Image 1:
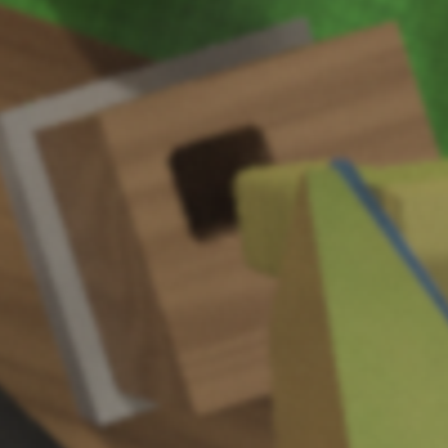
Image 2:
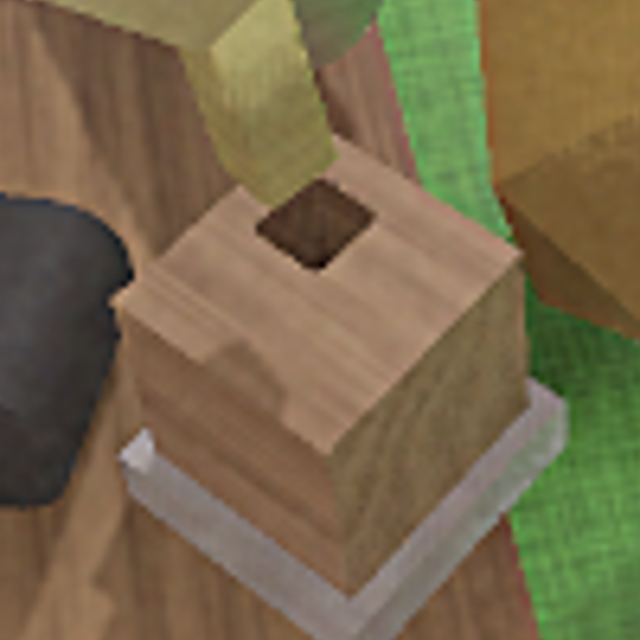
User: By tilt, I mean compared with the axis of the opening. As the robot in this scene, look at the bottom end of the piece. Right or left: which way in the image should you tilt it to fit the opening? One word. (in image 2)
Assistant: left
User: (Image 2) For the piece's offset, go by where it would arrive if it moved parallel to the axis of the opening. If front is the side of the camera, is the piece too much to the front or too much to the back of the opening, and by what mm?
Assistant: Too much to the front, 2.7 mm.
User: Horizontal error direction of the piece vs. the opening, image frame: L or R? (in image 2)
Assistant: L
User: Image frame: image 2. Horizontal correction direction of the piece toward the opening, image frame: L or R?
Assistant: R
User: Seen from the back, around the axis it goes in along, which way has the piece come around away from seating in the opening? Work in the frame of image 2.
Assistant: Clockwise
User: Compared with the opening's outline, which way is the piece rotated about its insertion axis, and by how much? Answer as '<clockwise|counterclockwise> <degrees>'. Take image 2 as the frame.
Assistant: clockwise 10
